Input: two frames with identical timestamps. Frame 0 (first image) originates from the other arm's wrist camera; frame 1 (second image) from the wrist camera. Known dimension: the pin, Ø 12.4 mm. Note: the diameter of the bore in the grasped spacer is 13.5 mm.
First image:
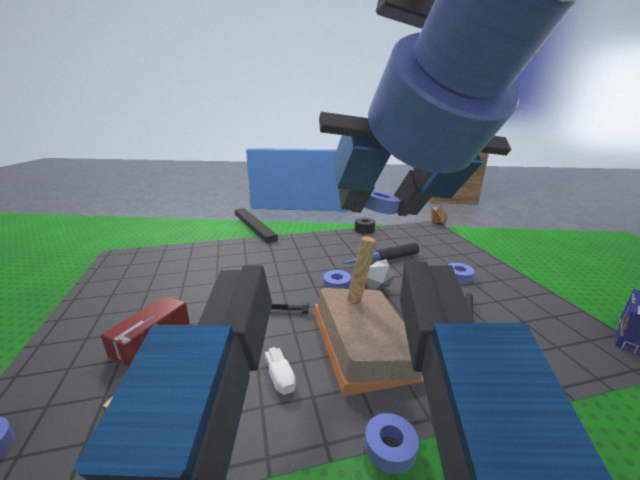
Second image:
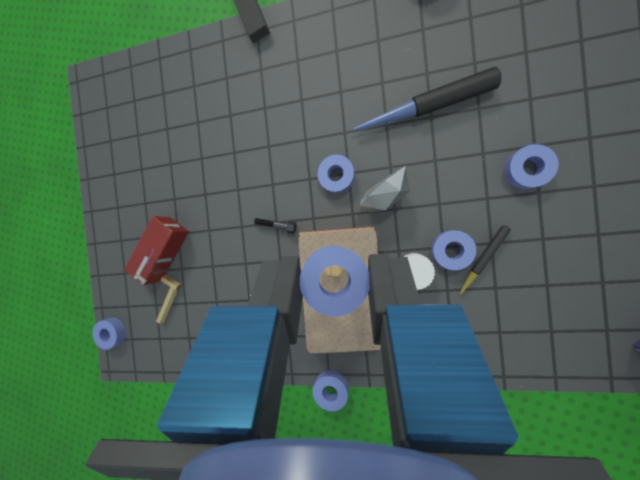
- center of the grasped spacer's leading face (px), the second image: (333, 277)
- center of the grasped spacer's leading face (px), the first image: (377, 207)
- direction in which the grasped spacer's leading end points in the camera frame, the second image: [-0.01, -0.02, 1.00]
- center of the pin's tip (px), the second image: (333, 266)
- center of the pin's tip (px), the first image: (369, 239)
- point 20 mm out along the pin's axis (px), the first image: (375, 215)
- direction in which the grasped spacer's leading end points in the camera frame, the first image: [-0.22, 0.91, 0.36]
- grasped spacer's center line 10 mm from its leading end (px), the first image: (381, 195)
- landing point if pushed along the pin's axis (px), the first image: (369, 239)
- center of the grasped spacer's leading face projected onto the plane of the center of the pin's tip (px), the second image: (333, 269)

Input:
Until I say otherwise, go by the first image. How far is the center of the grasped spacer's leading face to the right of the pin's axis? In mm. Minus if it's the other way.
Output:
+0.6
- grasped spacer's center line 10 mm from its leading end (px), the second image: (334, 281)
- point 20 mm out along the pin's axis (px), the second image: (333, 271)

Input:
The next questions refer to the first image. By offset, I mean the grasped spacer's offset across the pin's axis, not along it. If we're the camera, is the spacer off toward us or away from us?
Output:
toward us

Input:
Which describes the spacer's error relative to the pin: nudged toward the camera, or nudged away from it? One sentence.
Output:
It's nudged toward the camera.
